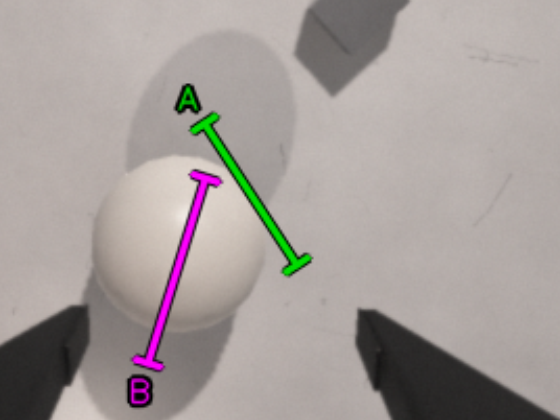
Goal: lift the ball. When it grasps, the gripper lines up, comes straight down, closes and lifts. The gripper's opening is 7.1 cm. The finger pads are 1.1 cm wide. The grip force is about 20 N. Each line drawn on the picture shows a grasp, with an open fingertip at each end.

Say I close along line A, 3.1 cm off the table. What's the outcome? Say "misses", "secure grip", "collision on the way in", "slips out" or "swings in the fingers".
slips out
